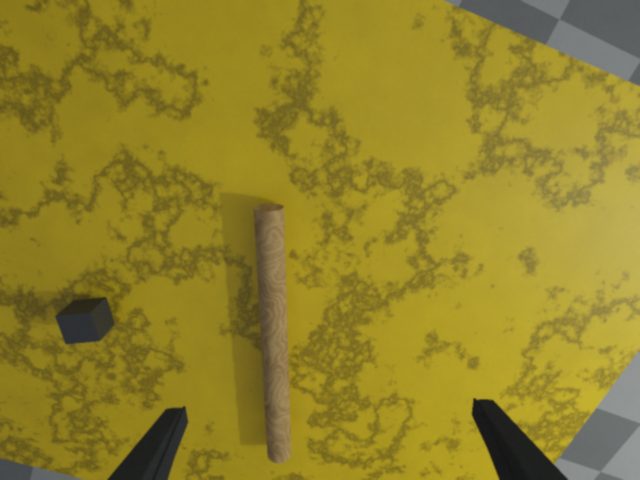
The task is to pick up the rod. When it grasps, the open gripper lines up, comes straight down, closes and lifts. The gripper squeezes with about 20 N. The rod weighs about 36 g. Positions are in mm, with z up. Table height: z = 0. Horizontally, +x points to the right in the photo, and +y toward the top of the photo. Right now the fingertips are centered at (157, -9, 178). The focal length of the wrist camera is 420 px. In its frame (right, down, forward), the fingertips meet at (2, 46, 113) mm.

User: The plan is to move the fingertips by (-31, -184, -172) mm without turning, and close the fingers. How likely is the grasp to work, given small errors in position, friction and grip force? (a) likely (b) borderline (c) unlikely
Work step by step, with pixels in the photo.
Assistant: Open fingertips: (236, 438) and (332, 436)
Their height above the table: 7 mm
Way in: clear.
The fingers overlap it by 13 mm from their tips.
Width at the pads: 19 mm
Once gripped, the pads press on it head-on.
Weight: about 36 g
Center of mass: (274, 344), 90 mm horizontally from the middle of where it's gripped
The pads can hold that.
Answer: a

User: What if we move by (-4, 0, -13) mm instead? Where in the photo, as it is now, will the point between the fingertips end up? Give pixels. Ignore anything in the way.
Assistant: (313, 379)

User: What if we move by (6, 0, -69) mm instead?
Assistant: (340, 291)
